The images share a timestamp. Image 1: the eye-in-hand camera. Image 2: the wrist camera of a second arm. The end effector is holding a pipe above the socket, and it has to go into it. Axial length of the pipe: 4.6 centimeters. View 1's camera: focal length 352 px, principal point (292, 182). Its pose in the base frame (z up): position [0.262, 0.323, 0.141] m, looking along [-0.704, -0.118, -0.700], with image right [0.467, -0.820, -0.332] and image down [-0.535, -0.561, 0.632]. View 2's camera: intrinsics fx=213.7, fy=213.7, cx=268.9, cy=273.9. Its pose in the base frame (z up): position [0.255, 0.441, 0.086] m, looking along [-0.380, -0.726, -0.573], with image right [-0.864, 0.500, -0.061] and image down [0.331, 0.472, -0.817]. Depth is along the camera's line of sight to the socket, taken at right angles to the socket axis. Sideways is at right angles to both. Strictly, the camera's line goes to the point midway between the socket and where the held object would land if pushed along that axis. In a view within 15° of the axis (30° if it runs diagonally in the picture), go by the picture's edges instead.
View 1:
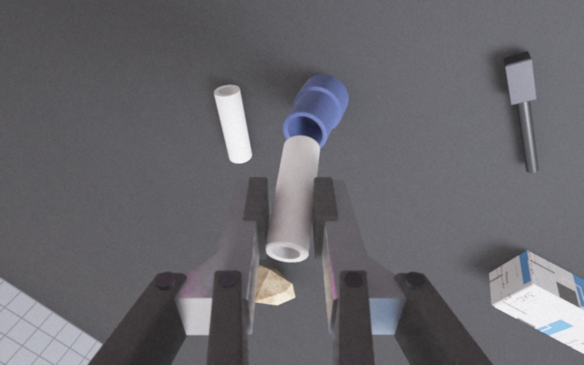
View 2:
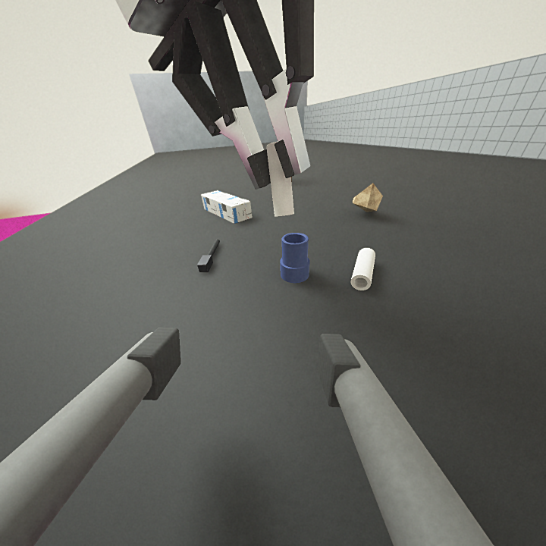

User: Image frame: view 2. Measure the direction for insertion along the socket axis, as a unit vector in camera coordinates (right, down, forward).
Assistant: [0.06, 0.82, 0.57]
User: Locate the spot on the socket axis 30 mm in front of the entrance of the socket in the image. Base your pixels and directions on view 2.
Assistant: (295, 200)
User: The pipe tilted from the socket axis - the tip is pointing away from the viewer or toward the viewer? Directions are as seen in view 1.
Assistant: Toward
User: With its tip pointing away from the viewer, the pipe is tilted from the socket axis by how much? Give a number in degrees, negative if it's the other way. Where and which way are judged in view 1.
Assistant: -7
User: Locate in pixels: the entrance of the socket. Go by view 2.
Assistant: (295, 238)
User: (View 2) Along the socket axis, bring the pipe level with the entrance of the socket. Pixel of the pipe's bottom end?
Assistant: (284, 240)
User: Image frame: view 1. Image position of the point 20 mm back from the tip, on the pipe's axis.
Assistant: (295, 188)
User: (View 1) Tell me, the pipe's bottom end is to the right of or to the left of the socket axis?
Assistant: Right
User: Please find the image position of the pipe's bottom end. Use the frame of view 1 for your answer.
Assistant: (301, 148)
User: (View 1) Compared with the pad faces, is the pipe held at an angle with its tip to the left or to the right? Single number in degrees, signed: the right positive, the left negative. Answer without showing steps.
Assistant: 7
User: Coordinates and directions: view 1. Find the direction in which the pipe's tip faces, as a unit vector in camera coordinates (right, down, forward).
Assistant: [0.13, -0.80, 0.58]
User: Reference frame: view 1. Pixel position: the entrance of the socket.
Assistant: (304, 132)
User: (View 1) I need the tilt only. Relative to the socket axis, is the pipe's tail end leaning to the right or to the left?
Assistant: Right
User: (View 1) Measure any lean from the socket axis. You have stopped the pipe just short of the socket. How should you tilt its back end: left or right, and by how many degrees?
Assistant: Left, 15°
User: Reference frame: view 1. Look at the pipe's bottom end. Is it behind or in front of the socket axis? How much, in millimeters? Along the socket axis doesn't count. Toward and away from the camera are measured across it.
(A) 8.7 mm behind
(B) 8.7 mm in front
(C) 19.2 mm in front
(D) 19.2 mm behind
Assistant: B
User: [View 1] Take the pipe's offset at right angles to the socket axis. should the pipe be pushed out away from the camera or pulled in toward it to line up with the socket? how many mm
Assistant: pushed out away from the camera, 8.7 mm
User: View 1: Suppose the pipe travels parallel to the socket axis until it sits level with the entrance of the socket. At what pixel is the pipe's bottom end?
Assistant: (316, 121)
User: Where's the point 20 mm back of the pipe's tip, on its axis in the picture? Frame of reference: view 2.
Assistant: (281, 186)
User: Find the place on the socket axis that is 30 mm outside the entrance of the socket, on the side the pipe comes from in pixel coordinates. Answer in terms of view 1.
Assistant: (281, 172)
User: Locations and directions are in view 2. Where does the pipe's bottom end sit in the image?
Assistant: (284, 214)
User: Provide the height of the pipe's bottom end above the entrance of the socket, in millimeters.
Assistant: 20.8
